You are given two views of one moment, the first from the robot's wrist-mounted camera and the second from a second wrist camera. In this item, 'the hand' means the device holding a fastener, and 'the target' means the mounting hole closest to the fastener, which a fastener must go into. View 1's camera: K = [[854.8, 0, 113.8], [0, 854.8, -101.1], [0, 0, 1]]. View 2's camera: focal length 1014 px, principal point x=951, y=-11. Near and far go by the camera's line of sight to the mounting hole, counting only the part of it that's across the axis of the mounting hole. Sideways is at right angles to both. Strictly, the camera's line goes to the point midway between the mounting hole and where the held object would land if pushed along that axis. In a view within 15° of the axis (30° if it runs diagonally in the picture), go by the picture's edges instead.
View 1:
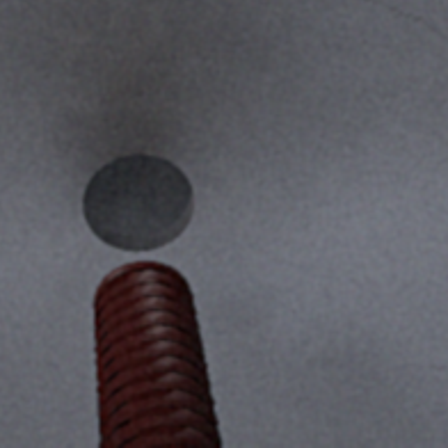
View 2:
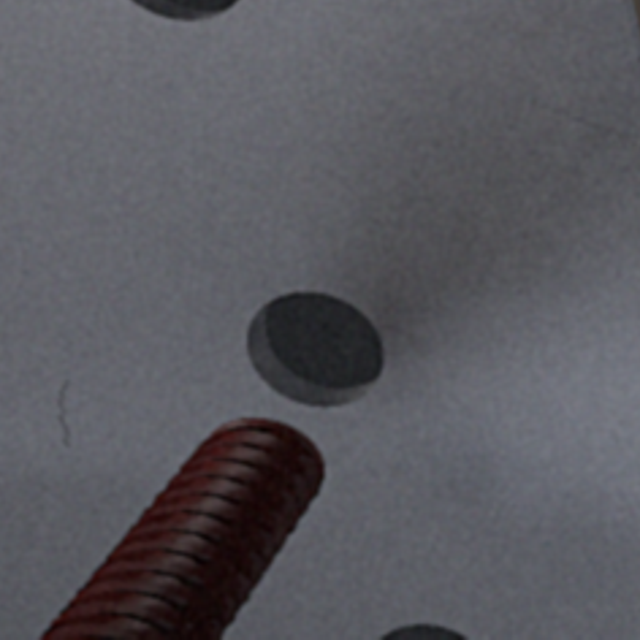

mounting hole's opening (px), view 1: x=138, y=204
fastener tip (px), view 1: x=142, y=297
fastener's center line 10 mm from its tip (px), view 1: x=156, y=414
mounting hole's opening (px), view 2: x=315, y=350
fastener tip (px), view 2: x=265, y=461
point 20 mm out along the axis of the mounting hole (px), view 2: x=94, y=586
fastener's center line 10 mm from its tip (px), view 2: x=163, y=599
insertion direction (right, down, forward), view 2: [-0.03, -0.27, 0.96]
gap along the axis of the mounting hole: 7 mm
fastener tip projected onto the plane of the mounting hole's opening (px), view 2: x=323, y=395
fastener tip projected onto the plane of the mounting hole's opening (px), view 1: x=137, y=241

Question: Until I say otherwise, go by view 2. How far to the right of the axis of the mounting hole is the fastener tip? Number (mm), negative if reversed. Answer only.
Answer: 2

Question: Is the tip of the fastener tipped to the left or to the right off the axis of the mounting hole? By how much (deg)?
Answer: left, 4.1°

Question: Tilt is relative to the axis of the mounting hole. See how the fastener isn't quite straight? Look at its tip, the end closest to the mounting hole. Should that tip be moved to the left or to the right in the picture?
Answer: Right

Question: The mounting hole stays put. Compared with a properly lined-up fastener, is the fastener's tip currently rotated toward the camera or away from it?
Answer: The tip is rotated 1.7° toward the camera.

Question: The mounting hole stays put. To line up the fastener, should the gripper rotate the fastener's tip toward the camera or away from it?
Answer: Rotate the tip 1.7° away from the camera.

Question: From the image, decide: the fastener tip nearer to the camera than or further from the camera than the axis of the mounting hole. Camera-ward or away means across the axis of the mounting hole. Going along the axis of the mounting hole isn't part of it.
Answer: further

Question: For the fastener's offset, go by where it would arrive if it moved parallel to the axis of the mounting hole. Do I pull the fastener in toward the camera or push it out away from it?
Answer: Pull it in toward the camera, 3 mm.
